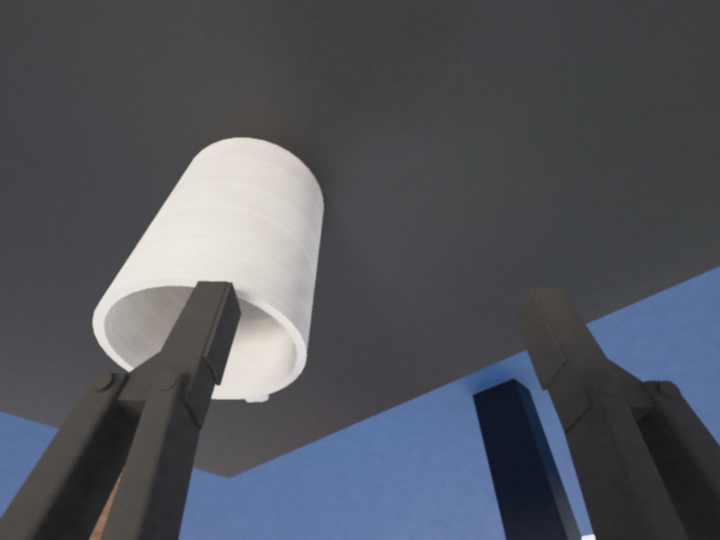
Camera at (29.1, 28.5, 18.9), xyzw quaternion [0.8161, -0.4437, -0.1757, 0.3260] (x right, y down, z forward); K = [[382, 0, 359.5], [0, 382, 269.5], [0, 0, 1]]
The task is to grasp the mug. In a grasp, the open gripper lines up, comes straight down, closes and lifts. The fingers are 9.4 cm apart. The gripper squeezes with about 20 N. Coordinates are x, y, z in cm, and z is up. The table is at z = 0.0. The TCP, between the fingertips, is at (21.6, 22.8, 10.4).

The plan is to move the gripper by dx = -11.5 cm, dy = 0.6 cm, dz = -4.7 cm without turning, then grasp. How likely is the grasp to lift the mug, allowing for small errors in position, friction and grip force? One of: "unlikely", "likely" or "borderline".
likely
